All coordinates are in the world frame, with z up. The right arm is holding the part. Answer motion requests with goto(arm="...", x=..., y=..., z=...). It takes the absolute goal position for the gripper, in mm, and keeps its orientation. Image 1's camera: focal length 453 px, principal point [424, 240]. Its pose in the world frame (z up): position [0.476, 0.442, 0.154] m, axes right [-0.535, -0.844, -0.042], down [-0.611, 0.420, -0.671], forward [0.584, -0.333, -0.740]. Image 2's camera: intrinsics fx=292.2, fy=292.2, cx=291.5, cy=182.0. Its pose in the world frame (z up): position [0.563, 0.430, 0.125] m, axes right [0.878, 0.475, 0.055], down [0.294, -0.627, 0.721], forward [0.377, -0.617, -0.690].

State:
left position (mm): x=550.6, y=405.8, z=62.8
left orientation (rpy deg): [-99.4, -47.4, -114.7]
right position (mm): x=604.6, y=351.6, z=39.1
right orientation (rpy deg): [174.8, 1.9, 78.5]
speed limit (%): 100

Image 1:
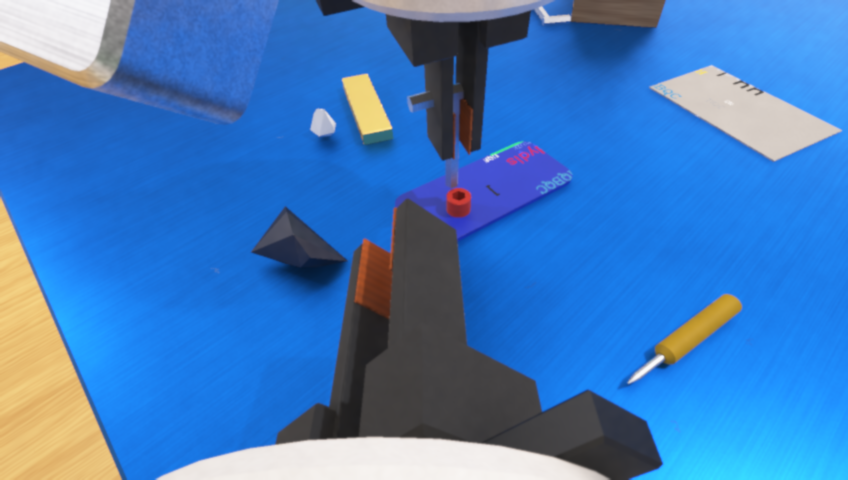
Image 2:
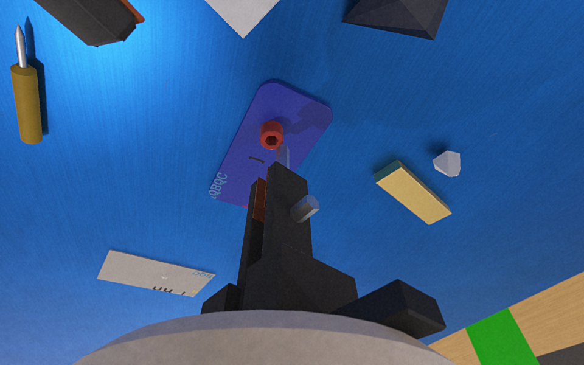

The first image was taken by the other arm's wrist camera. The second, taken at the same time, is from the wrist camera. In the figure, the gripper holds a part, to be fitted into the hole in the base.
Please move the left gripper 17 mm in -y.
goto(arm="left", x=550.6, y=388.8, z=62.8)
